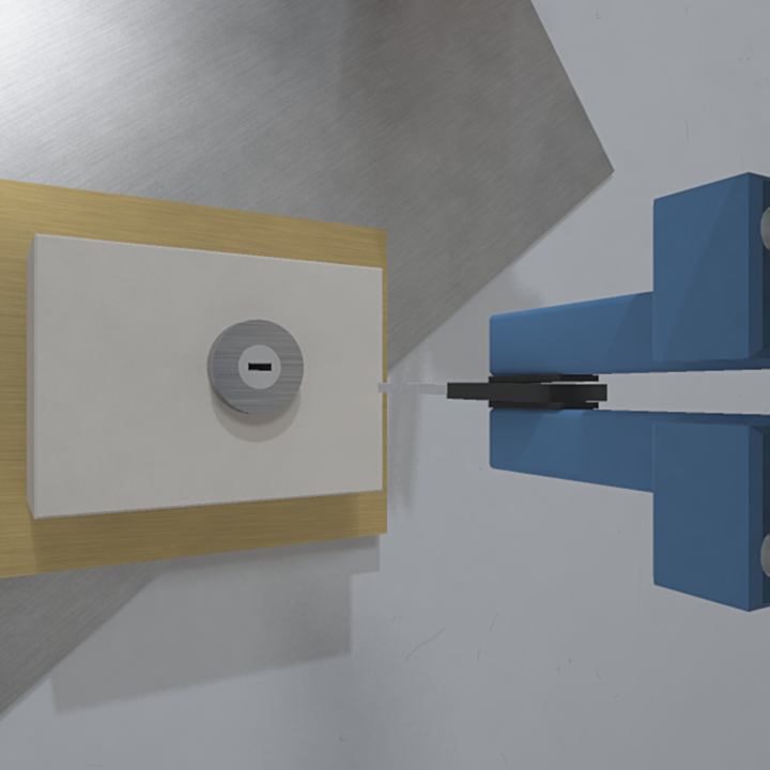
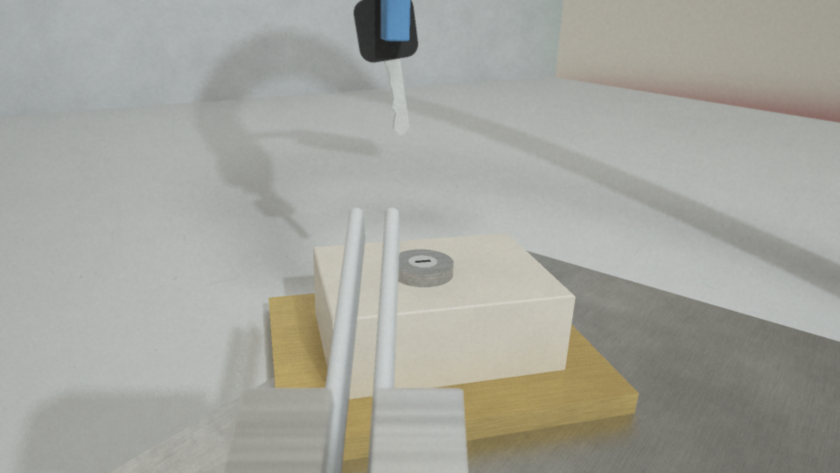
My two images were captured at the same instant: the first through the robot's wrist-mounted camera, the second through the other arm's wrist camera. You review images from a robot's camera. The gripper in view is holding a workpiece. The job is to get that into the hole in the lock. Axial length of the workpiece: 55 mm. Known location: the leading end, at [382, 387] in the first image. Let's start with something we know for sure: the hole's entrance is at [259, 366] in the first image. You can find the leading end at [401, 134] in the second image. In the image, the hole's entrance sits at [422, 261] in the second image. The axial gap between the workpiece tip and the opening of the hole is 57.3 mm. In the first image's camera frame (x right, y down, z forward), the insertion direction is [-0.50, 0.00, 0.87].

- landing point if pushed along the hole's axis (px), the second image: [399, 257]
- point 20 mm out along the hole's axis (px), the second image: [424, 220]
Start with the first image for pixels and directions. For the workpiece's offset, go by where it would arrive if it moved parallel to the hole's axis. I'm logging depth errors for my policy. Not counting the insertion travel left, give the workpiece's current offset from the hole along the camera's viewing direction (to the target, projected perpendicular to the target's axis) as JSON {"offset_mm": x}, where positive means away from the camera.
{"offset_mm": 9.2}
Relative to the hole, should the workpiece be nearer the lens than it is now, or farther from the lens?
Nearer
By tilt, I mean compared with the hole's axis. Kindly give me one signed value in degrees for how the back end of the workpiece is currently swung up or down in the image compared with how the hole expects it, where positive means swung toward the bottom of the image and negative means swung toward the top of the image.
+2°
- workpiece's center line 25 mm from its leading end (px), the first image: [457, 389]
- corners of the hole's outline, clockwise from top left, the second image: [414, 260], [429, 259], [431, 261], [415, 263]
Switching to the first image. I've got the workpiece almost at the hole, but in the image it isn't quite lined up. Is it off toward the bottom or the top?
bottom
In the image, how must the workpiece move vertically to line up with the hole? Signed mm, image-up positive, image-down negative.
+6.9 mm
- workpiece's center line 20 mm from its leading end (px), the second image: [394, 87]
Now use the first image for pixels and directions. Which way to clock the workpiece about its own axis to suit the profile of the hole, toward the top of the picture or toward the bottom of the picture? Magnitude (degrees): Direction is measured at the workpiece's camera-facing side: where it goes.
0 degrees
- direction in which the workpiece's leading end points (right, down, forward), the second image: [0.13, 0.91, 0.39]
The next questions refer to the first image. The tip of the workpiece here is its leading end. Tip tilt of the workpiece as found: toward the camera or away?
As found, the tip is tilted 9° toward the camera.
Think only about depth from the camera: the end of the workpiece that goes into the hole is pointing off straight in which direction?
Toward the camera
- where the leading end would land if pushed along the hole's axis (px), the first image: [290, 388]
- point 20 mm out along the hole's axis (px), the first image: [284, 364]
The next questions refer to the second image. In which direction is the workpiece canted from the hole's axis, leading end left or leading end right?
right
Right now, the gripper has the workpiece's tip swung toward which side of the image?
Right
